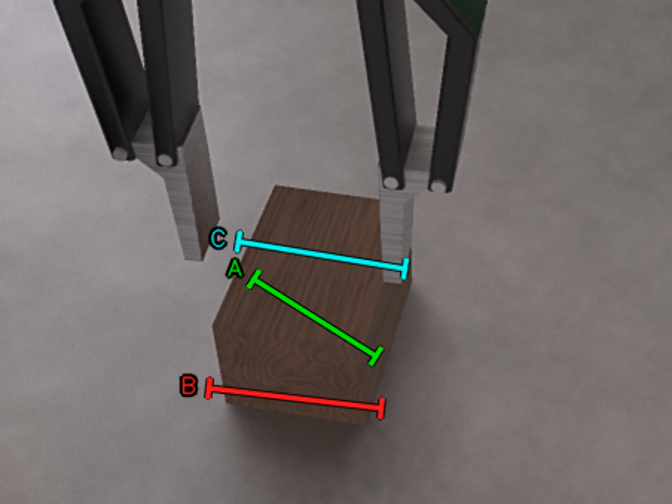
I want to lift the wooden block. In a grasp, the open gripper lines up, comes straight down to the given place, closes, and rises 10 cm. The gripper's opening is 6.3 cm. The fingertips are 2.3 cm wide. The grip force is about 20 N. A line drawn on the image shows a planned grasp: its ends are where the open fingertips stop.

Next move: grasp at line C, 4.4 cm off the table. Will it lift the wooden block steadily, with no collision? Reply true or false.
false
